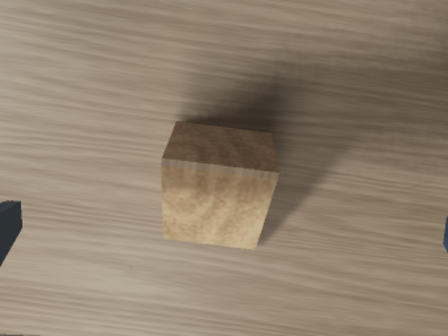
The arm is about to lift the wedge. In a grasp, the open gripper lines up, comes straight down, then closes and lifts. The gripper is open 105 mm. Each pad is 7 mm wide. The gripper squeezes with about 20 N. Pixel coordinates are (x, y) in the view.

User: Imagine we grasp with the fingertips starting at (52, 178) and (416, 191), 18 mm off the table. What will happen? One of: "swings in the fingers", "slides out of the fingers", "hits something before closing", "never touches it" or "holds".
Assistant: holds
